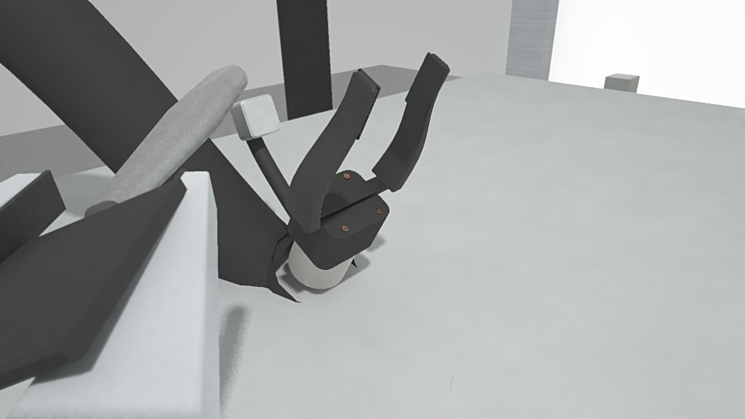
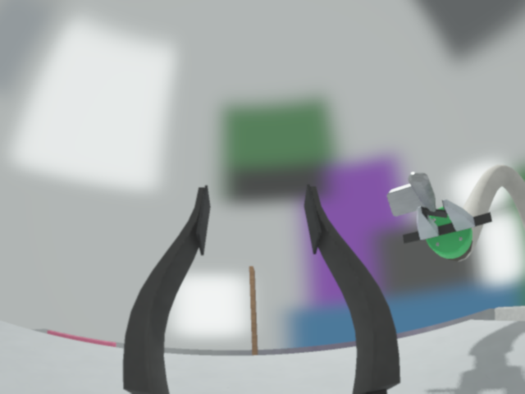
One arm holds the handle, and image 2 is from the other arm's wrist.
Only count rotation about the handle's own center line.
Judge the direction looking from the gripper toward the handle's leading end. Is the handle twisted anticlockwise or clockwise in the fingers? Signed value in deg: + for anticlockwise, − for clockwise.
21
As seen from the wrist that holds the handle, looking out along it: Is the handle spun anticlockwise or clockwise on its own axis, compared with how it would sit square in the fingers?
Anticlockwise
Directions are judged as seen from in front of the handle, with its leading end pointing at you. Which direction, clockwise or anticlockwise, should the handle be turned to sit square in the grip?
Anticlockwise
